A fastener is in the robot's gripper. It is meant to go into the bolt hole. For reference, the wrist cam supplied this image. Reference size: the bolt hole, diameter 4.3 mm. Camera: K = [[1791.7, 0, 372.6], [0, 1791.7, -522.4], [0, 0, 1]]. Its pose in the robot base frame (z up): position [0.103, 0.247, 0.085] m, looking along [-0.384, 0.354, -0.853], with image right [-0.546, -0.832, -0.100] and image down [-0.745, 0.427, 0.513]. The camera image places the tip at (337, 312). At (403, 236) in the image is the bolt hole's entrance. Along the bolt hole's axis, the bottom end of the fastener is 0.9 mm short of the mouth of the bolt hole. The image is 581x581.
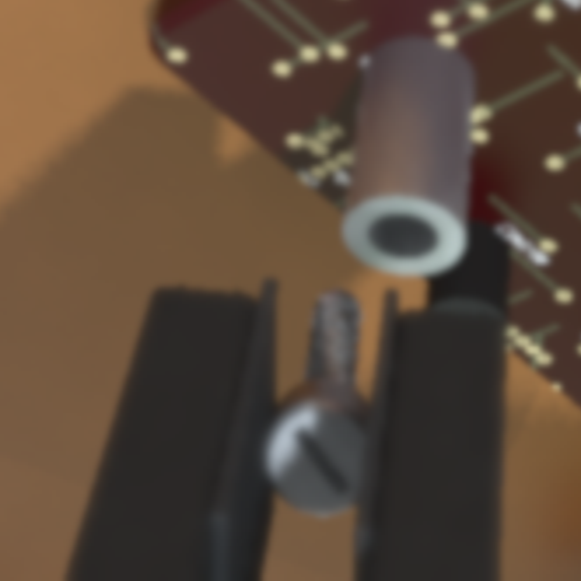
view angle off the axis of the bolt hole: 54°
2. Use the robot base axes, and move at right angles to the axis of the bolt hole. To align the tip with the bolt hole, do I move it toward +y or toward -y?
-y
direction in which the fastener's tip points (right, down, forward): [0.03, 0.06, 1.00]
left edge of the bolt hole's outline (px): (367, 231)
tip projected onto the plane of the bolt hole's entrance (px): (339, 298)
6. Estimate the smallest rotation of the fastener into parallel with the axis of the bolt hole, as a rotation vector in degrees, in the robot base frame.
[-22, -27, 0]
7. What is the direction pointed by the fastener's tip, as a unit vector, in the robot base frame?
[-0.44, 0.36, -0.82]
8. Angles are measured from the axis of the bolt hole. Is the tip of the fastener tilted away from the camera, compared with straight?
Yes
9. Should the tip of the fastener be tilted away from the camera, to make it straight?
No
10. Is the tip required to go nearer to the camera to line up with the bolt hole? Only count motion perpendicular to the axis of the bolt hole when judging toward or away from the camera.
yes
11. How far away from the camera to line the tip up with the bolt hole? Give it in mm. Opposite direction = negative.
-6.8
